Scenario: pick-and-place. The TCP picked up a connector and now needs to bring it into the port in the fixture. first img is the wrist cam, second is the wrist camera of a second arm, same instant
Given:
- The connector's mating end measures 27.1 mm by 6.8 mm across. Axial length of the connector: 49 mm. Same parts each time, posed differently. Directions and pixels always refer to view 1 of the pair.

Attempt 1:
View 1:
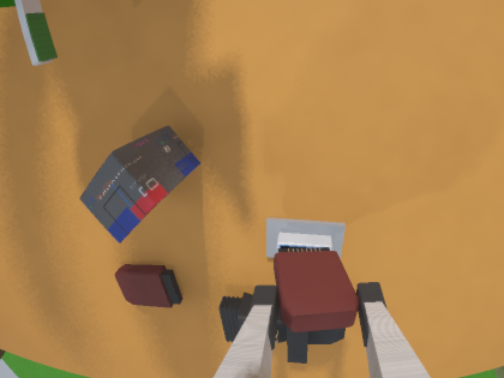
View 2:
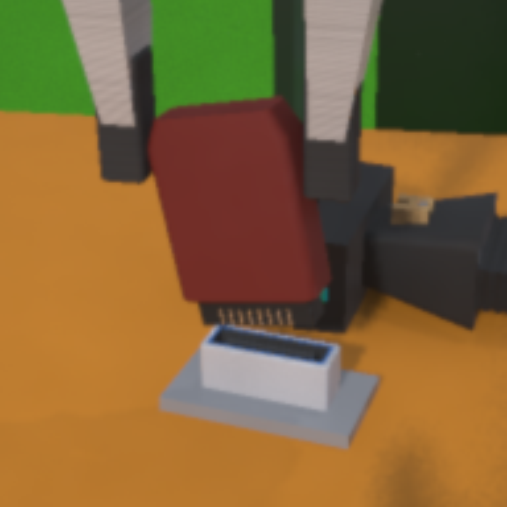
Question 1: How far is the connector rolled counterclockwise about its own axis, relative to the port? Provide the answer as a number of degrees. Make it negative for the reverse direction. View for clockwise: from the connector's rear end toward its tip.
-1
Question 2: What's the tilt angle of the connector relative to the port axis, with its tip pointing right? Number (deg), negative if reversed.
-11
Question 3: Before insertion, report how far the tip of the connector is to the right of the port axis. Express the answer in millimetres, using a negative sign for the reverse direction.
-1
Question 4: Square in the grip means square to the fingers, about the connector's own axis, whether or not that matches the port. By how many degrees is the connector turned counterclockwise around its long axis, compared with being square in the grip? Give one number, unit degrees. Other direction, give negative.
-8
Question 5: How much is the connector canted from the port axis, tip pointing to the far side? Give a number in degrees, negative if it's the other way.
-1
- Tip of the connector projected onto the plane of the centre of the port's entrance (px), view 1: [303, 242]
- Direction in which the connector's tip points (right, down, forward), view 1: [-0.21, -0.50, 0.84]

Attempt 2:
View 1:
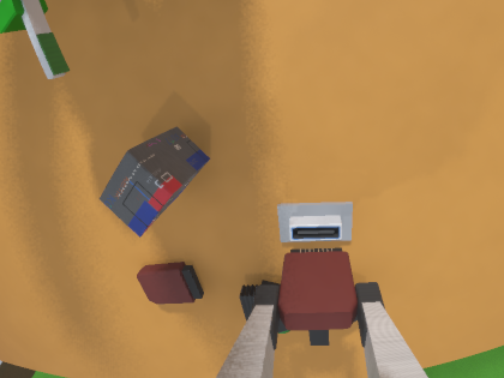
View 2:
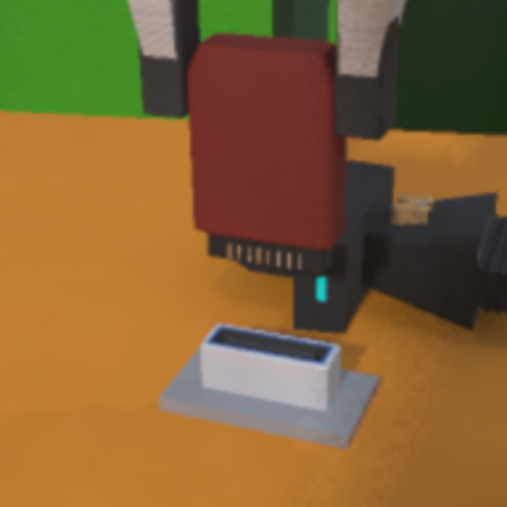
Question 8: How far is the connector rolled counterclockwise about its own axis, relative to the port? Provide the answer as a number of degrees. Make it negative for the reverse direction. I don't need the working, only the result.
0
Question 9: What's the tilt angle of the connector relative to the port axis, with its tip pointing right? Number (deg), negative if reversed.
0
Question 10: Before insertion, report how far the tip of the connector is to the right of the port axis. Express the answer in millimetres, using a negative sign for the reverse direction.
0
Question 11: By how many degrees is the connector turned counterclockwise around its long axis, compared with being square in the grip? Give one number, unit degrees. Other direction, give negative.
0
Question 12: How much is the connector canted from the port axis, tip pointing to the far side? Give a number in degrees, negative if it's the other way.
0
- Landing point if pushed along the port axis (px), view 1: [315, 232]
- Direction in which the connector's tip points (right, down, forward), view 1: [-0.02, -0.48, 0.88]
